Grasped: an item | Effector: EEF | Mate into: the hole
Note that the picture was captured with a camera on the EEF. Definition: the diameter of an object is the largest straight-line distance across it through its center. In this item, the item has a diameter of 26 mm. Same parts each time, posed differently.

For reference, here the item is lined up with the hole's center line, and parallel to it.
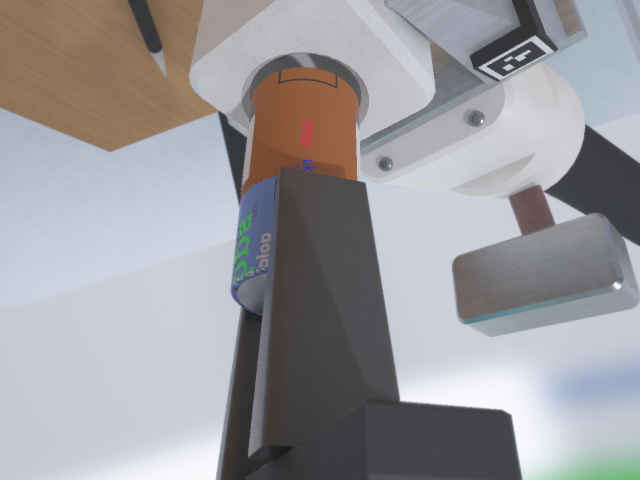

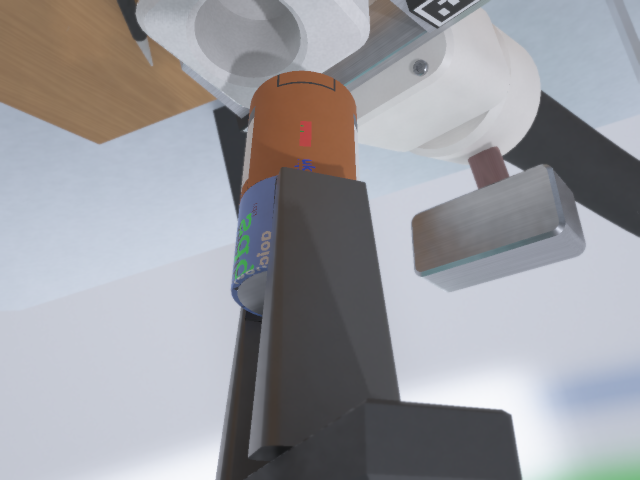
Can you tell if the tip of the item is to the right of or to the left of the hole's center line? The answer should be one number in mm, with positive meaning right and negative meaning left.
15
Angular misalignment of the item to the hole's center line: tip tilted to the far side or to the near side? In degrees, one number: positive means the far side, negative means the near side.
1
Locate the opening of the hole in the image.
(247, 41)
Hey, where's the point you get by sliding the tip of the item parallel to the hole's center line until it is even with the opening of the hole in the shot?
(305, 55)
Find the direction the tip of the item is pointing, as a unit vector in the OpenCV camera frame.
[0.00, -0.84, 0.54]

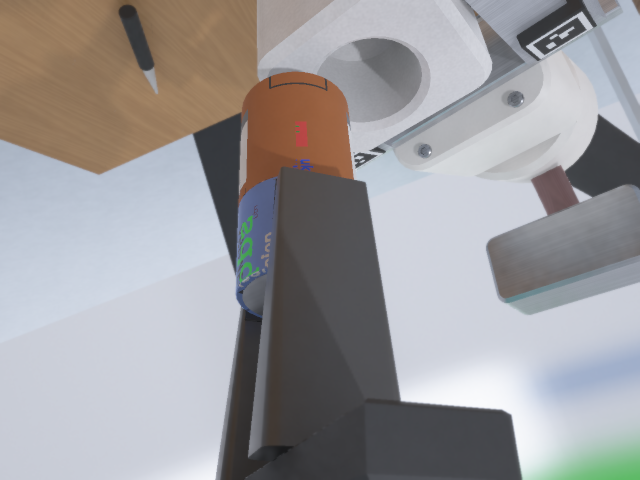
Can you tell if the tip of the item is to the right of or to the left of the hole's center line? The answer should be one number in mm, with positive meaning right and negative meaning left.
-19
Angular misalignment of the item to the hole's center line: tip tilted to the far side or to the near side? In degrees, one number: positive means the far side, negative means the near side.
1
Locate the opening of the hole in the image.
(369, 89)
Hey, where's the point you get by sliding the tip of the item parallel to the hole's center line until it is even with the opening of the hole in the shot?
(294, 94)
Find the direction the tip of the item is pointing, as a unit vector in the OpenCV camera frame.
[-0.06, -0.84, 0.54]

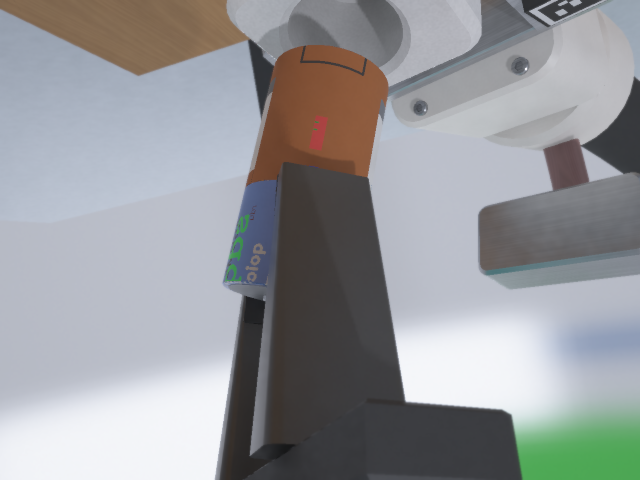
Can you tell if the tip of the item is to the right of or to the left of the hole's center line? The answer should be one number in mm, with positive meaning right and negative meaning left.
-2
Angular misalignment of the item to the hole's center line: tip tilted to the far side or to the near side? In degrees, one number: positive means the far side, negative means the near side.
-9
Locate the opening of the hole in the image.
(344, 40)
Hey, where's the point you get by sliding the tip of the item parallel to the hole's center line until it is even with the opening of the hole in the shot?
(335, 36)
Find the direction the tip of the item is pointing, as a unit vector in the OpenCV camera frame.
[0.18, -0.95, 0.25]

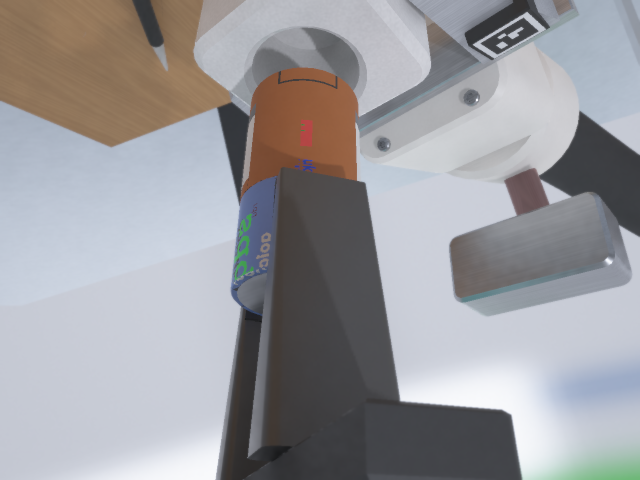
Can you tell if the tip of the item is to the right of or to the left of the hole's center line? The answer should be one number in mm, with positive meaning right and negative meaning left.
0
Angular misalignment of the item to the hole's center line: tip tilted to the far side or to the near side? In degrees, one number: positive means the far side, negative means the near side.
0
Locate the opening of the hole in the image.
(305, 78)
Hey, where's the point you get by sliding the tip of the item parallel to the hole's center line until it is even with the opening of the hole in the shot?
(306, 78)
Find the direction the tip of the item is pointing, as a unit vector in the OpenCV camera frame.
[0.01, -0.86, 0.51]

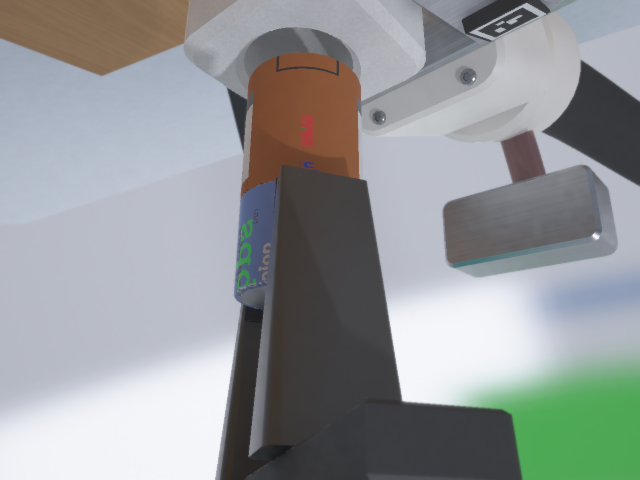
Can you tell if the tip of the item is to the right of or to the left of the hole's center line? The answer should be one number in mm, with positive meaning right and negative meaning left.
2
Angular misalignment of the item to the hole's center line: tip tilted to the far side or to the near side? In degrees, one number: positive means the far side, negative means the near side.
0
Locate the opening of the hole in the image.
(298, 73)
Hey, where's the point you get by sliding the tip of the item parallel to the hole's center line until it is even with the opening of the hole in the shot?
(305, 56)
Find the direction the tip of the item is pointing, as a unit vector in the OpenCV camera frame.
[0.00, -0.93, 0.36]

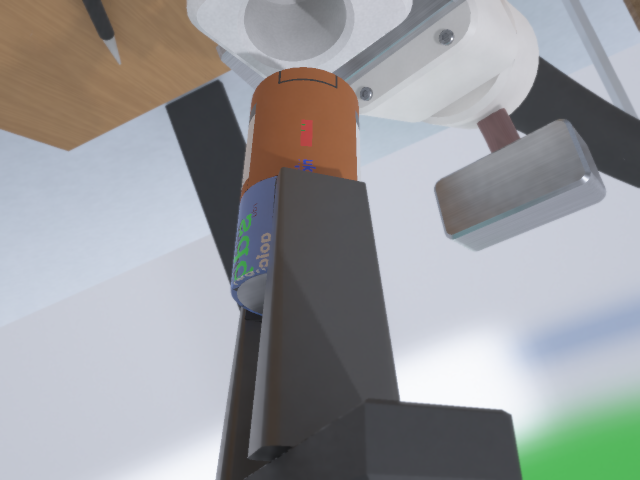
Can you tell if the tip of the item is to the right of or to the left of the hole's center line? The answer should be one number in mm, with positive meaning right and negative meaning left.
-1
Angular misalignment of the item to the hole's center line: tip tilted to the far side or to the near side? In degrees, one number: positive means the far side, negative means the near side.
2
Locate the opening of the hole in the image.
(296, 25)
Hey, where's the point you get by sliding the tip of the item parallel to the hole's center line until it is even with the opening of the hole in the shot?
(294, 32)
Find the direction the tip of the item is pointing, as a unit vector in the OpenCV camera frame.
[0.01, -0.86, 0.51]

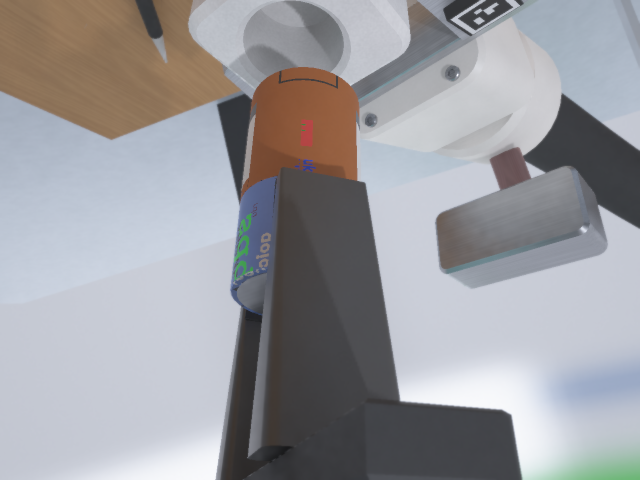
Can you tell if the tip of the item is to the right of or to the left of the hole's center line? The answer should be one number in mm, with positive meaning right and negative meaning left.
4
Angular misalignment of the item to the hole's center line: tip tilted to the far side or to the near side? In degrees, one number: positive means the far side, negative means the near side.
0
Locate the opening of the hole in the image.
(293, 50)
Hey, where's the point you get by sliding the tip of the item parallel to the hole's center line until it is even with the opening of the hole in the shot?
(308, 42)
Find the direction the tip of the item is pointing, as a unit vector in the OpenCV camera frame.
[0.01, -0.86, 0.51]
